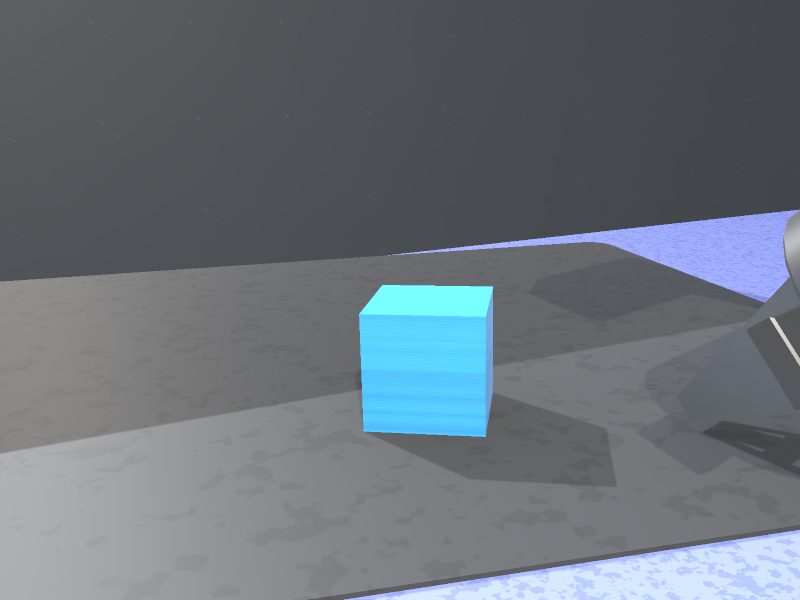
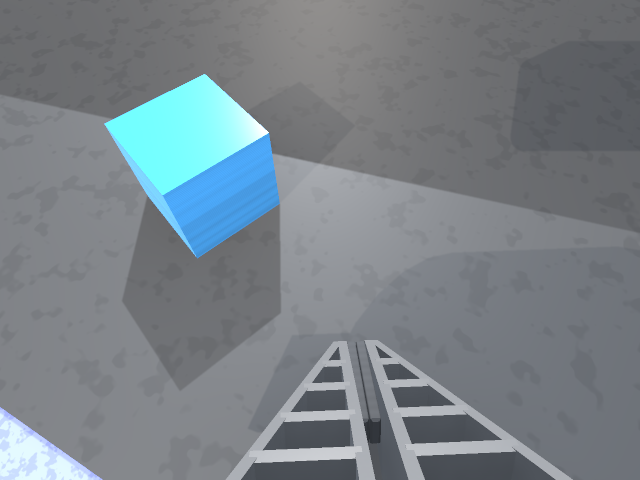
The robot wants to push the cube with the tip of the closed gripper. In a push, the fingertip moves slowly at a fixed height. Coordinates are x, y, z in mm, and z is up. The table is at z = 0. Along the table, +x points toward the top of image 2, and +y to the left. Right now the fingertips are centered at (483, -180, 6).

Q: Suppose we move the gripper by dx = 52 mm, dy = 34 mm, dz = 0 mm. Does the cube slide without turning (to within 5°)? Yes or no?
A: No

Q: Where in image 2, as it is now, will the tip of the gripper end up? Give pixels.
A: (247, 196)

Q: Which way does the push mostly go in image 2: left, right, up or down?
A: up
